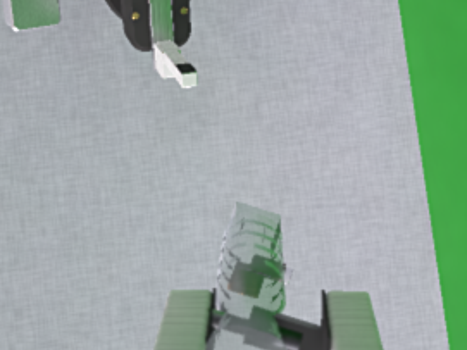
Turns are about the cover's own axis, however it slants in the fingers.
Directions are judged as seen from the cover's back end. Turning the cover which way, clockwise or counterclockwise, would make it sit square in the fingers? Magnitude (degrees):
counterclockwise, 18°
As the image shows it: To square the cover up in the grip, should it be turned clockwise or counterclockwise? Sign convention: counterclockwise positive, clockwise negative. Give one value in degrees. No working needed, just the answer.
18
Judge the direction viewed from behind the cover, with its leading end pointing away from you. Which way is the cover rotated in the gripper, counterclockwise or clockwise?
clockwise
